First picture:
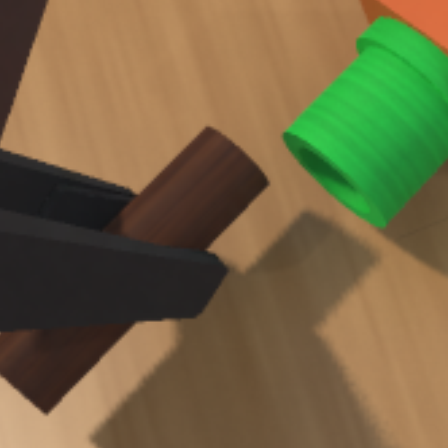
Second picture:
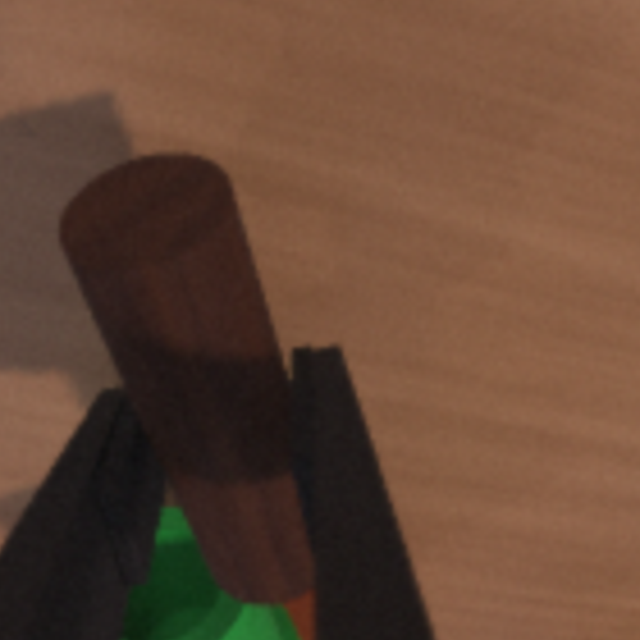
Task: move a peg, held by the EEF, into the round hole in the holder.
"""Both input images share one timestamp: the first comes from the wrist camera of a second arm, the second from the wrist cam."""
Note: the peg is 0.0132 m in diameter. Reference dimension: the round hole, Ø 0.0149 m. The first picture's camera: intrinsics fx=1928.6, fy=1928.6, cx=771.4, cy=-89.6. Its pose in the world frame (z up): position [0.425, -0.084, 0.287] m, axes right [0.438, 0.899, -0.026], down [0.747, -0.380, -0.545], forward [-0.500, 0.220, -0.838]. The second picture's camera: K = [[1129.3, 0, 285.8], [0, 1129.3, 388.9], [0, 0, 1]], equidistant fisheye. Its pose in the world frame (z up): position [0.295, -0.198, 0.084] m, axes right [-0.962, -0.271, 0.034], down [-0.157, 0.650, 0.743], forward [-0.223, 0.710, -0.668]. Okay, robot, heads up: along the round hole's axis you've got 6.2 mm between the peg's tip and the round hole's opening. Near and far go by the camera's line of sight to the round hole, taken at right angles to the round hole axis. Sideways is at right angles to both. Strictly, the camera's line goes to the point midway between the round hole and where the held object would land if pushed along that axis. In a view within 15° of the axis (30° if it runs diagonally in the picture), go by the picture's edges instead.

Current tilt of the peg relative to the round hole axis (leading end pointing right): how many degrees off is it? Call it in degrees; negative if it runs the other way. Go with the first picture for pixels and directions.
0
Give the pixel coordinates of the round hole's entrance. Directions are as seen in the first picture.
(333,180)
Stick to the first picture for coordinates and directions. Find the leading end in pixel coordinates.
(237,155)
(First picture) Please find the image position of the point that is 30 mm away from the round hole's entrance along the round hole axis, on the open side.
(190,330)
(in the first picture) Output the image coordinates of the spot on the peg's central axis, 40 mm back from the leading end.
(39,357)
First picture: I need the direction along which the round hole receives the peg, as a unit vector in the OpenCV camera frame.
[0.60, -0.68, 0.42]
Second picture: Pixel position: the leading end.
(272,550)
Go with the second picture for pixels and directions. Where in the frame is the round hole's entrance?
(155,586)
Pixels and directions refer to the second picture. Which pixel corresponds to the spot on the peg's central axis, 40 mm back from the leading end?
(163,260)
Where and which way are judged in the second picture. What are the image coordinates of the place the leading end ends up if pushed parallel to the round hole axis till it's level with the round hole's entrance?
(283,581)
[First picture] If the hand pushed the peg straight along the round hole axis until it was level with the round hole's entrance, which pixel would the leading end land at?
(266,126)
